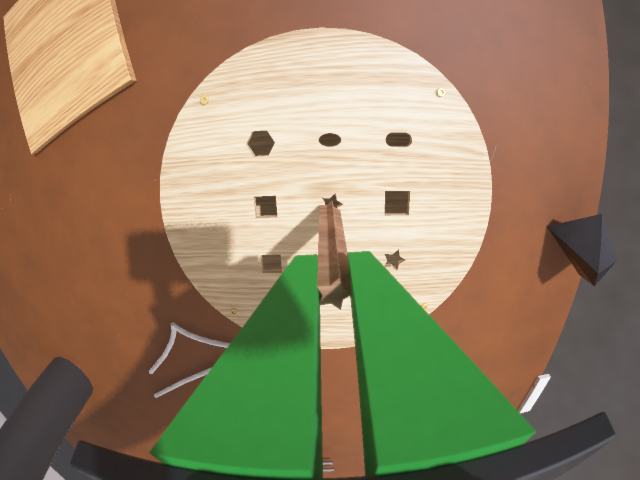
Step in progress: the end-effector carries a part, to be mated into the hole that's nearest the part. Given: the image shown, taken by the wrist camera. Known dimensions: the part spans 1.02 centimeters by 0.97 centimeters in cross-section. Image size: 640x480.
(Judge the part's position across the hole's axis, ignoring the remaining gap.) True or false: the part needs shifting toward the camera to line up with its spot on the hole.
True
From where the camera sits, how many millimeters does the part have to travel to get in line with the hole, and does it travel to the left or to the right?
1.4 mm, to the right
